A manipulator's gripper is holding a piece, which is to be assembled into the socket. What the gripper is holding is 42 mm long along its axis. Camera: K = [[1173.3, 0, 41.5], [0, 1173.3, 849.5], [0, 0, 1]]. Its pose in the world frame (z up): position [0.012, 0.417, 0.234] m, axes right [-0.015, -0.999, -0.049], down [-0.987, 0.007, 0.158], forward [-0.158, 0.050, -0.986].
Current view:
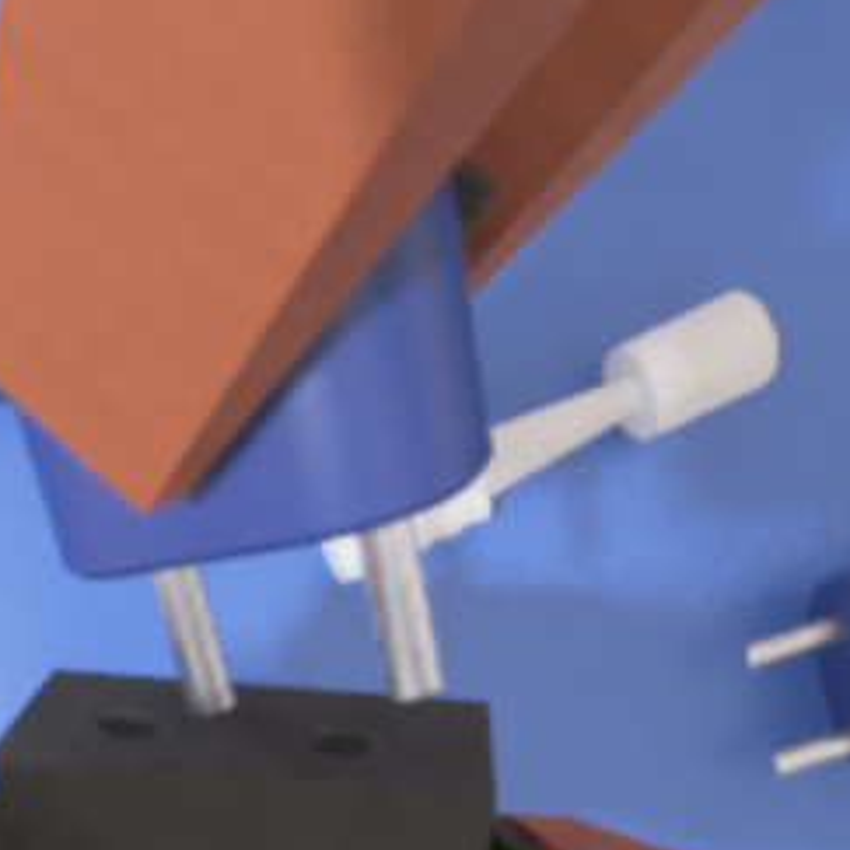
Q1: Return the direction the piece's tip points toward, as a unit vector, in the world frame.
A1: [-0.92, -0.29, -0.27]
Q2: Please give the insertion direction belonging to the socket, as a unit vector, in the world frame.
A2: [-0.94, 0.00, -0.35]
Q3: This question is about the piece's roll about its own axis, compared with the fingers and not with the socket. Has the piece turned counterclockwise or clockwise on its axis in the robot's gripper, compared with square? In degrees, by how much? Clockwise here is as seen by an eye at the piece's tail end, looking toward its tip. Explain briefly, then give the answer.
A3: Across its tip, its midline runs from x=193, y=712 to x=442, y=691
Square in the fingers, that would run from x=192, y=713 to x=443, y=690
So it's rolled about 1° clockwise
Answer: clockwise, 1 degree
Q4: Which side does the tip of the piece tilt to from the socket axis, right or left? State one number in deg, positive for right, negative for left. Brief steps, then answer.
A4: Tip at x=309, y=702
20 mm back along its center line: x=254, y=474
If it were straight, that would be at x=329, y=465
The difference has a component of 75.1 px left
At about 12.86 px/mm, that's 75.1 / 12.86 = 5.8 mm
Its tail end leans asin(5.8 / 20) = 17° that way, so its tip points right
Answer: 17
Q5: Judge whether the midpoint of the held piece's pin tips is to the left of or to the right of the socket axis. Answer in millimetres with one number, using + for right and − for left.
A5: 6.4
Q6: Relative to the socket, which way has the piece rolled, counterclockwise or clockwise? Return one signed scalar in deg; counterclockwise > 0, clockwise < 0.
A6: -17
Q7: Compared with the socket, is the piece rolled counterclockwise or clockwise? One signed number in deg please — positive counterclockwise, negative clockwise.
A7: -17
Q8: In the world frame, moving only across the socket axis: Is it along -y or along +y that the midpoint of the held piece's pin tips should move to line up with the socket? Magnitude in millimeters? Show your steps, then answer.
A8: Move right ≈ -6.4 mm, along [-0.05, -0.99, 0.14]
Move to the far side ≈ 0.4 mm, along [0.34, -0.15, -0.93]
y: -6.4 × -0.99 + 0.4 × -0.15 = 6.3 mm
Answer: +y, 6.3 mm
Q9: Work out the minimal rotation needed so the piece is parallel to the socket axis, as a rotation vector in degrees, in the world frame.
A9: [6, -4, -16]
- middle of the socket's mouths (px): x=233, y=732
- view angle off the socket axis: 67 degrees
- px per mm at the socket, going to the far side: 4.5
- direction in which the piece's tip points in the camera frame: [0.31, 0.86, 0.39]
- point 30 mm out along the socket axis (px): x=252, y=373
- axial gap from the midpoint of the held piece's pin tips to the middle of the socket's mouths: 3.3 mm
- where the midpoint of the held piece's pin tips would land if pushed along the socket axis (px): x=306, y=737
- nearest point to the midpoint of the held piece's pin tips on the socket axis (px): x=235, y=697
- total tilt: 17 degrees
